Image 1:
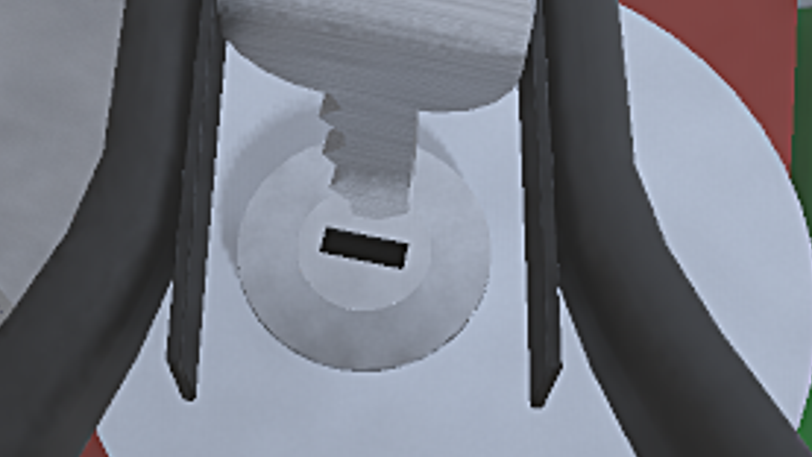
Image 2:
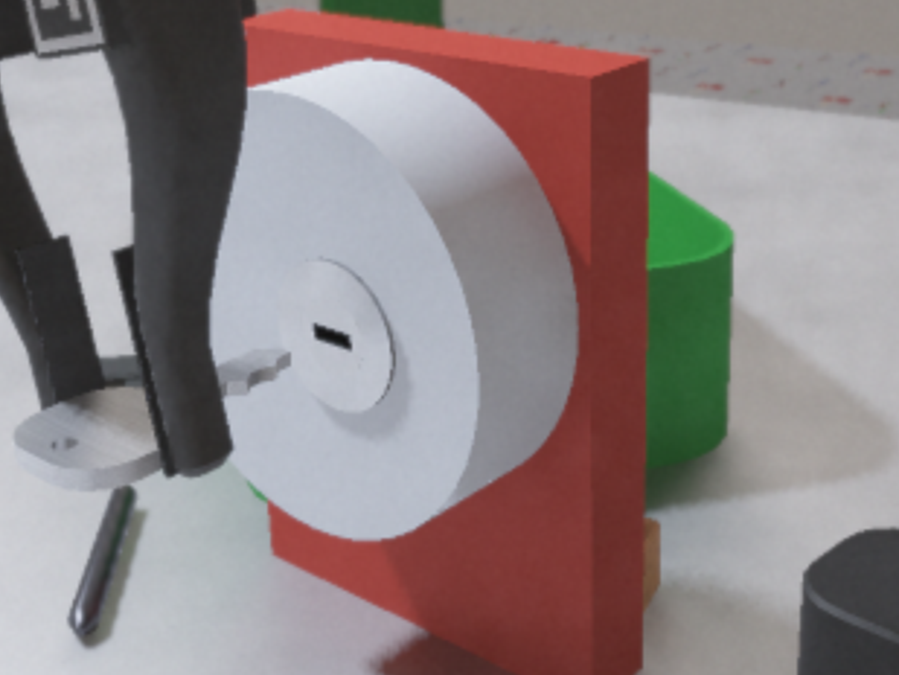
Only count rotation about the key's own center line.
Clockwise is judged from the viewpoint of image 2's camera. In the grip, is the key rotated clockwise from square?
yes

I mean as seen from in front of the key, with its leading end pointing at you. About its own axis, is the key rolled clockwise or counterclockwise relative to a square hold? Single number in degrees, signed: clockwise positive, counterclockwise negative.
-11
